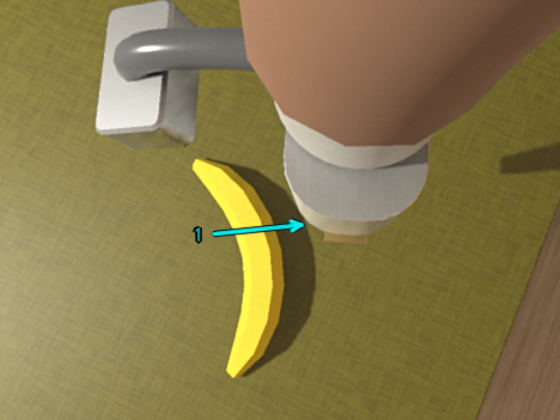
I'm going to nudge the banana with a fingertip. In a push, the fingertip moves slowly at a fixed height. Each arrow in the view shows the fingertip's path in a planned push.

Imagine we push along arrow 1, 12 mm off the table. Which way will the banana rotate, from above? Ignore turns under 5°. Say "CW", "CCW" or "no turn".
CW
